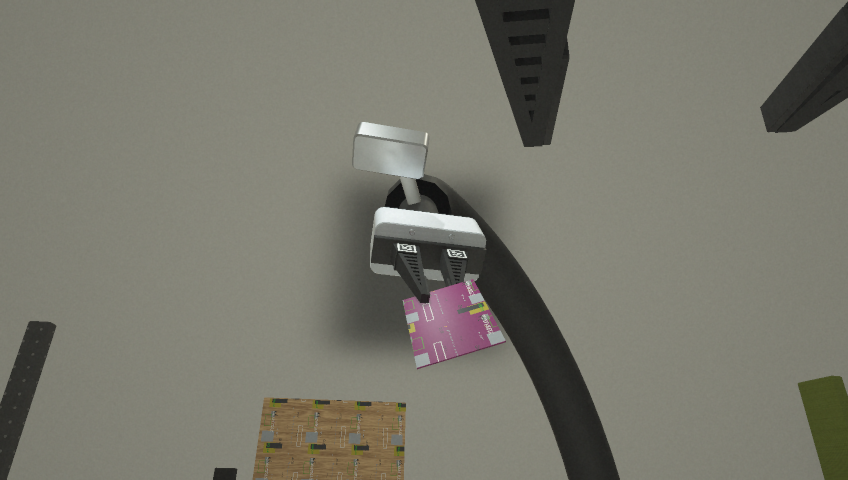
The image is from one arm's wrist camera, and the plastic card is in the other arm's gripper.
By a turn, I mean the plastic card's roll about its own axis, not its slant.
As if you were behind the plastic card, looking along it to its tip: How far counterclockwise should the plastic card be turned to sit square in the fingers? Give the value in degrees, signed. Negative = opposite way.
24
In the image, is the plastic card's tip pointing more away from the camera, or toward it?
toward
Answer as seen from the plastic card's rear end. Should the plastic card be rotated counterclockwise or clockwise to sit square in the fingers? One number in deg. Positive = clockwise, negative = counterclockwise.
-24
